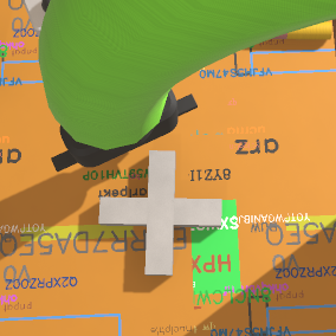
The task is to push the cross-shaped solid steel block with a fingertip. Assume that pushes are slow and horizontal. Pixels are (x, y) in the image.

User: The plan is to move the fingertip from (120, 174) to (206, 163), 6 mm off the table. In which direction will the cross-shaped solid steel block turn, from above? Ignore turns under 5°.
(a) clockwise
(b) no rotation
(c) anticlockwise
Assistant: a
